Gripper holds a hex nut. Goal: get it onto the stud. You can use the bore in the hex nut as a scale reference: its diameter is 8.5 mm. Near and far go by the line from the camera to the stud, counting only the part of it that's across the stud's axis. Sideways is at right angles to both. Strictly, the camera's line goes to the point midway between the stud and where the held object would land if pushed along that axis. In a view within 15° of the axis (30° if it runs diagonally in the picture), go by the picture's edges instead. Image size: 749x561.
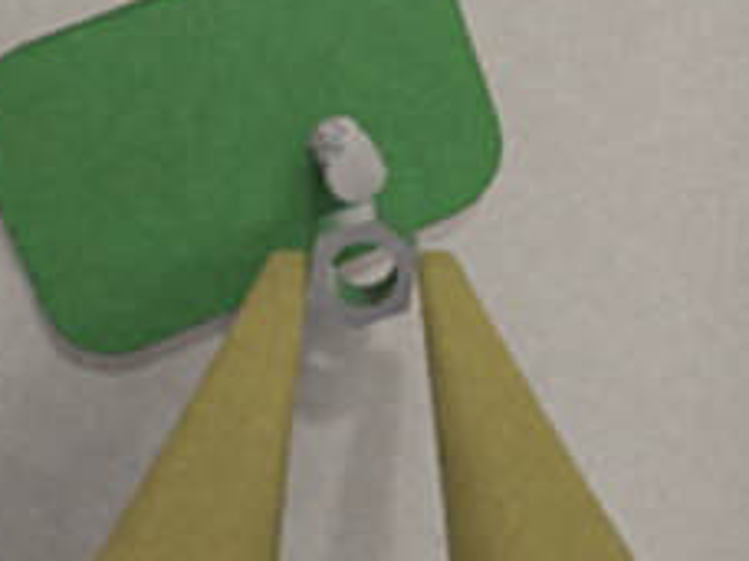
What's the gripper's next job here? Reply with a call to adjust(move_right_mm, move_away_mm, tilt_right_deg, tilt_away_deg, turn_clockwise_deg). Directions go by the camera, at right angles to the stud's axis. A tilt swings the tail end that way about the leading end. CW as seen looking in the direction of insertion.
adjust(4.6, -7.9, 10, 6, 0)

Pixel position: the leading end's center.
[362, 253]

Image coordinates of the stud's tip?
[357, 174]

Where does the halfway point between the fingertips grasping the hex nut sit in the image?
[362, 266]

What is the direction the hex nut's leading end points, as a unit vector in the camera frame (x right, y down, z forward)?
[-0.01, -0.16, 0.99]

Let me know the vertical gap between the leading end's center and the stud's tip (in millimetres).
4.3

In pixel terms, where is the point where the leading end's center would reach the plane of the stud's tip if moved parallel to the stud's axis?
[356, 241]
